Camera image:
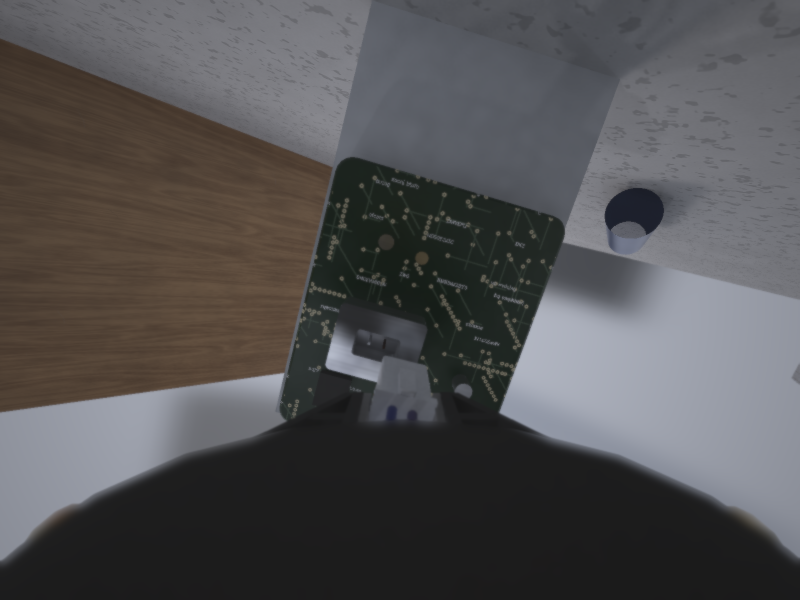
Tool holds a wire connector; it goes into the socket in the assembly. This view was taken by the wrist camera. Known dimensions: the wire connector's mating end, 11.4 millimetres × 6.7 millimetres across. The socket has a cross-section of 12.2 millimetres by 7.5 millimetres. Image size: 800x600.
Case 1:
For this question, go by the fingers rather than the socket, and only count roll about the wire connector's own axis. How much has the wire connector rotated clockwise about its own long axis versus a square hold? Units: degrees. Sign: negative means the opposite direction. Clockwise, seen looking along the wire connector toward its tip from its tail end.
14
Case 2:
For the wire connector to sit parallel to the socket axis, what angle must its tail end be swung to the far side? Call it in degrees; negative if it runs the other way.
0
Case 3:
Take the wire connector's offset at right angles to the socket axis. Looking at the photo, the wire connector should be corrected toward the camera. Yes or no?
Yes
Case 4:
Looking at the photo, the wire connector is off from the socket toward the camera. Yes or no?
No
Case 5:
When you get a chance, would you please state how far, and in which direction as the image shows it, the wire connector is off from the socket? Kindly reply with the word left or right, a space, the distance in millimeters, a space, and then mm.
right 7.6 mm
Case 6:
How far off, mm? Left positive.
-7.6 mm
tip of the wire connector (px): (402, 372)
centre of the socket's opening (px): (375, 347)
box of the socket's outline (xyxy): [350, 328, 401, 365]
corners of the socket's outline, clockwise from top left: (357, 328), (401, 340), (393, 365), (350, 354)
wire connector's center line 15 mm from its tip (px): (402, 399)
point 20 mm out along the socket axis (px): (368, 377)
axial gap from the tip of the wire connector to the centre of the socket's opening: 5.6 mm
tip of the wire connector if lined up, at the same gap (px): (374, 354)
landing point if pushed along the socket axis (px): (402, 363)
